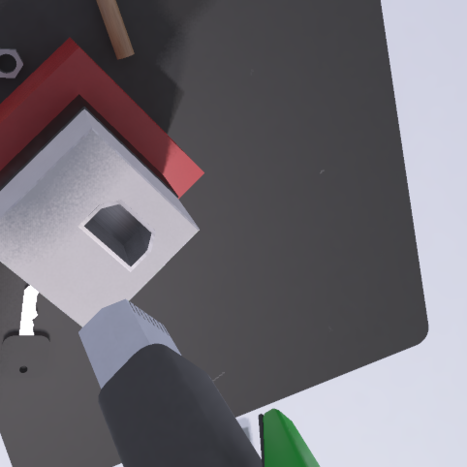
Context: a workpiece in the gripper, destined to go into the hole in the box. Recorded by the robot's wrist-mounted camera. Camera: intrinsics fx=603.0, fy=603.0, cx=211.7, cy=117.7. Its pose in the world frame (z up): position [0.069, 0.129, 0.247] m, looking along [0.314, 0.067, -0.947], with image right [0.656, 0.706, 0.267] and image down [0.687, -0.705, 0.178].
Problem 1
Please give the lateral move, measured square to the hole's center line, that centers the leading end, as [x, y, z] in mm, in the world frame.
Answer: [1.8, 5.3, 0.0]
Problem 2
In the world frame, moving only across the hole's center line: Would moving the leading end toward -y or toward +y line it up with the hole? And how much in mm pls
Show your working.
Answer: Move to the right ≈ 5.5 mm, along [0.48, 0.88, 0.00]
Move further from the camera ≈ -1.0 mm, along [0.88, -0.48, 0.00]
y: 5.5 × 0.88 + -1.0 × -0.48 = 5.3 mm
So: +y, 5.3 mm
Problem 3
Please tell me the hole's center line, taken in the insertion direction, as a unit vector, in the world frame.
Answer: [0.00, 0.00, -1.00]
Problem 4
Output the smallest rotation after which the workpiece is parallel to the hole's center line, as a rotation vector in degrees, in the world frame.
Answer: [1, -16, 0]
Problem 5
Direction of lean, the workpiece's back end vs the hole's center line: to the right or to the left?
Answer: right
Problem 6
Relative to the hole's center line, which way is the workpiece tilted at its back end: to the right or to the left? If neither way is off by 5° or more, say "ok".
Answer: right
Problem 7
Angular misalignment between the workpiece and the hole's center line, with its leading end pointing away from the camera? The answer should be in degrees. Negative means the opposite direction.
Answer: -14
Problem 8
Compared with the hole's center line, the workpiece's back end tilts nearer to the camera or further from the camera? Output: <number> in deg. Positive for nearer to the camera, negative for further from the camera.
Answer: -14
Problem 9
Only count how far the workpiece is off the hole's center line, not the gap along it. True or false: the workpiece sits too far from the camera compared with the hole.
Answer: True
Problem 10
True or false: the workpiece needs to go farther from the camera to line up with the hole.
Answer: False
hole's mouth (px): (121, 232)
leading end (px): (126, 330)
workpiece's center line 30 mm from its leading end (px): (187, 450)
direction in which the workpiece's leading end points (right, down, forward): [-0.45, -0.35, 0.82]
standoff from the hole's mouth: 48.0 mm
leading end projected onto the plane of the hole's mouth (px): (103, 242)
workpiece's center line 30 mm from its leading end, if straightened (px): (151, 429)
